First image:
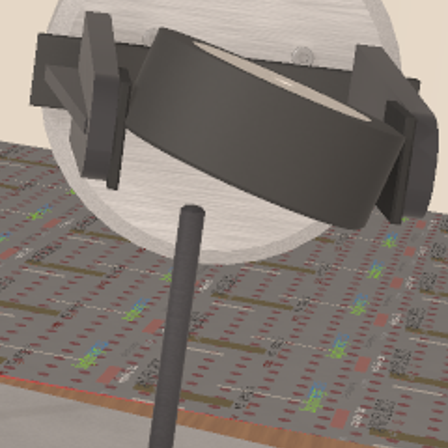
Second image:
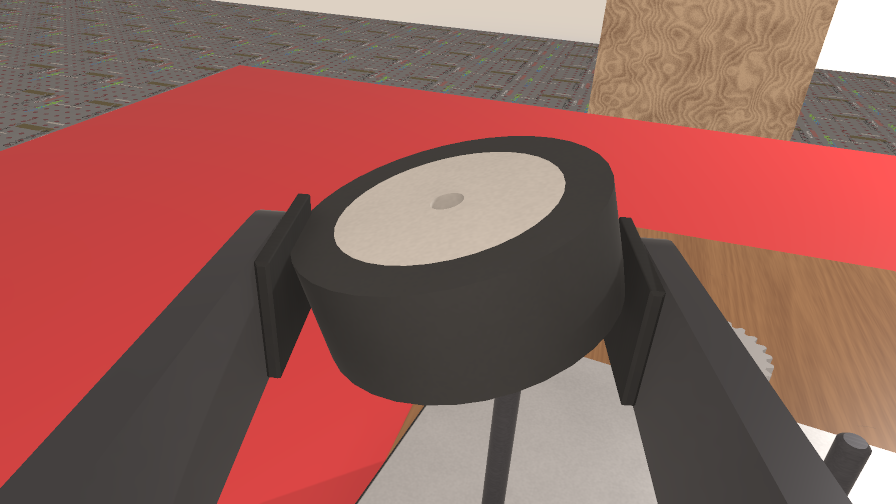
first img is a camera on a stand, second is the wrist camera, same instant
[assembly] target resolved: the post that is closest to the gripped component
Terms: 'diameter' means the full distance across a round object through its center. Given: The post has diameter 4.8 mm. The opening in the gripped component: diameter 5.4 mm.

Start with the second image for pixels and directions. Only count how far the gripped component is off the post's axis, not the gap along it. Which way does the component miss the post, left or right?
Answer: left
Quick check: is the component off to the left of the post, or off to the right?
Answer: It's off to the left.
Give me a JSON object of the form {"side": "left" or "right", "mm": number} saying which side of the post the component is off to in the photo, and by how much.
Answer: {"side": "left", "mm": 7.9}
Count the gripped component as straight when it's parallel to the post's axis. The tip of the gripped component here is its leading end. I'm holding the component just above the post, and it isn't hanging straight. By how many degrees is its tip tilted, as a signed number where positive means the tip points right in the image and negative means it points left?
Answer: 16°
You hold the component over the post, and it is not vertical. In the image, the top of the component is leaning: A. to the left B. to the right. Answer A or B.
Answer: A
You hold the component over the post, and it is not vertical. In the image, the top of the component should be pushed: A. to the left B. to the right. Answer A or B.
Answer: B
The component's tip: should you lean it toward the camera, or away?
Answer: toward
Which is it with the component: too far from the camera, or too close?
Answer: Too close to the camera, 1.2 mm.
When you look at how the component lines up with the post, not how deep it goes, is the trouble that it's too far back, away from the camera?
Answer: No
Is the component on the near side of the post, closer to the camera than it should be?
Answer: Yes
